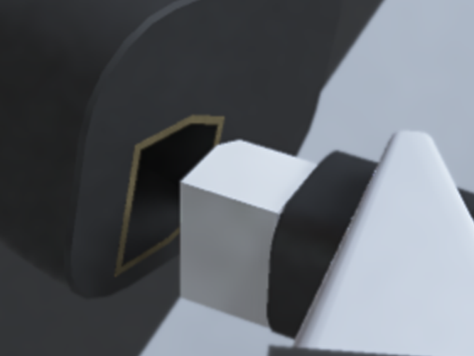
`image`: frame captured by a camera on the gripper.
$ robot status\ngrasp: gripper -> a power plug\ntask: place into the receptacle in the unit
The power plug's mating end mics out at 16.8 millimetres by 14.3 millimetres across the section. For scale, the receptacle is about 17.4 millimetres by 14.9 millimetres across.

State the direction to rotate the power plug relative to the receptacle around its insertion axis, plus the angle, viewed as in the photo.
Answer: clockwise, 4°
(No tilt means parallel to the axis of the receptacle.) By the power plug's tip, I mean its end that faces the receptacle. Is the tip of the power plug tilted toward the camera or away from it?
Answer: toward
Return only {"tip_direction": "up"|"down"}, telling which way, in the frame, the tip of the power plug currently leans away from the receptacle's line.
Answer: {"tip_direction": "down"}
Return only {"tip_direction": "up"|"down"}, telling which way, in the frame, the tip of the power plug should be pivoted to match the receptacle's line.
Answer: {"tip_direction": "up"}
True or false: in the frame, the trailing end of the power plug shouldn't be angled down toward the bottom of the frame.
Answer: False
